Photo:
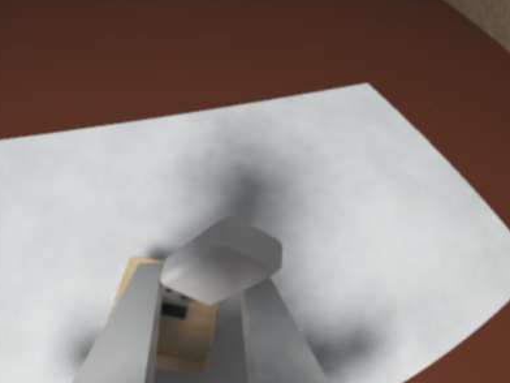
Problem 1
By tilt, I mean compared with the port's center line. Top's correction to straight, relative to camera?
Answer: 12° away from the camera.

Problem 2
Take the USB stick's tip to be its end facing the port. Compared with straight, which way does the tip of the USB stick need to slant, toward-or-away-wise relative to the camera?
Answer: Toward the camera

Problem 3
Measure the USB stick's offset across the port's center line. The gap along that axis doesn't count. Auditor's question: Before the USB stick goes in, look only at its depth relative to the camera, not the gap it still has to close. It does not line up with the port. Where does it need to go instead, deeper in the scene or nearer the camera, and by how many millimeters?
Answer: Deeper in the scene, 1.1 mm

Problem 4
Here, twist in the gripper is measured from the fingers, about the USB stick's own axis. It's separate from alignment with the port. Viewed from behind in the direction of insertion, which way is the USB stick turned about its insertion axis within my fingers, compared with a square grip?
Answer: Clockwise

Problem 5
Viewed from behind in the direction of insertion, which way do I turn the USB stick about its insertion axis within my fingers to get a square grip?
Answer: Anticlockwise

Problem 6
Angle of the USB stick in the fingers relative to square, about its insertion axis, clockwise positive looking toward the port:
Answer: +13°

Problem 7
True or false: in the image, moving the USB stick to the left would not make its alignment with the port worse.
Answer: True

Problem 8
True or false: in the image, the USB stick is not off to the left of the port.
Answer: True

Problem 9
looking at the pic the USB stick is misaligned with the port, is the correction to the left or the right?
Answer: to the left

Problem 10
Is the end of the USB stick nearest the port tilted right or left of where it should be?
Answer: left

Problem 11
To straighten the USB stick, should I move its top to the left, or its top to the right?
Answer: Top to the left

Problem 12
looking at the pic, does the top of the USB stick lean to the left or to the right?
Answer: right
